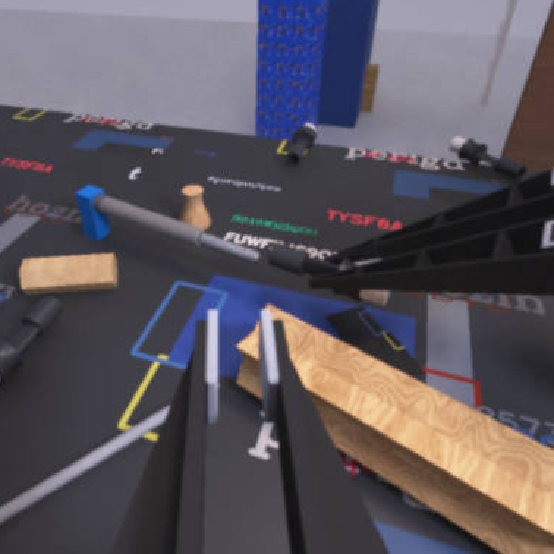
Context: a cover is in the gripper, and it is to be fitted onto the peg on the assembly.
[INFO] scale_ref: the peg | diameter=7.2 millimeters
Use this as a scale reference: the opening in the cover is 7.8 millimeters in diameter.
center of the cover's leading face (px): (273, 253)
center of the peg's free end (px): (259, 259)
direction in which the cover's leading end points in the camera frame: [-0.85, -0.29, 0.44]
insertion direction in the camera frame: [-0.85, -0.29, 0.44]
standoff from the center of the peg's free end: 8.3 mm
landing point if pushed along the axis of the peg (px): (259, 248)
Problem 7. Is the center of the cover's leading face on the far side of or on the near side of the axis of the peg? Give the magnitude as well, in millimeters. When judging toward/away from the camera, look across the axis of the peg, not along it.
Can't tell exactly from this view: somewhere between 6.0 mm to the near side and 4.0 mm to the far side. A closer look or another angle would help.
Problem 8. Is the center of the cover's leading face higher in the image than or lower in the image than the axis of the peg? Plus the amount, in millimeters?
higher, 5.4 mm
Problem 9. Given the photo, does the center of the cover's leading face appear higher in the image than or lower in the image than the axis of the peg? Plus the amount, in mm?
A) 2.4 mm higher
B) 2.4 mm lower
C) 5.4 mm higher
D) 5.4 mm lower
C
